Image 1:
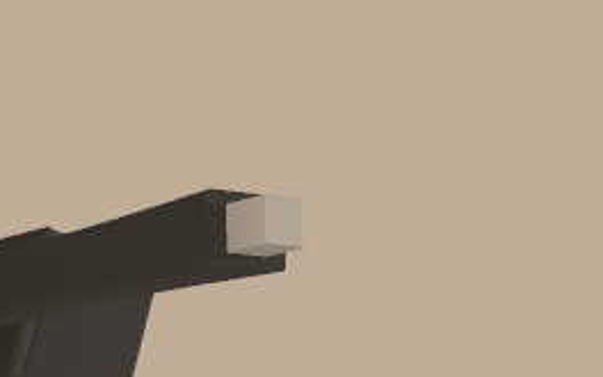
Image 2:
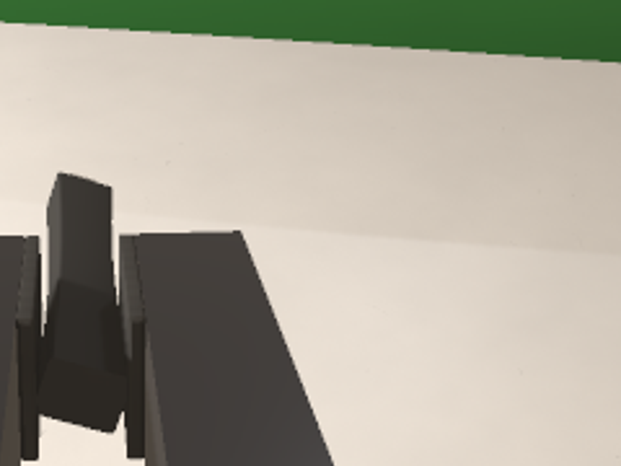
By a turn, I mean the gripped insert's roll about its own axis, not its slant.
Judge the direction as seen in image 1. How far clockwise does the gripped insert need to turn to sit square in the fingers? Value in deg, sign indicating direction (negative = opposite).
+18
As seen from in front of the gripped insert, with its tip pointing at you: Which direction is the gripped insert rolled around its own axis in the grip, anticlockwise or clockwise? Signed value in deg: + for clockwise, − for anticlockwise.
-18
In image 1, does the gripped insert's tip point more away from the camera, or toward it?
Toward
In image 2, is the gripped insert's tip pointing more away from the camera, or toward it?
Away
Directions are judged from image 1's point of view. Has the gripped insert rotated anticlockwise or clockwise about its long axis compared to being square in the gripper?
Anticlockwise
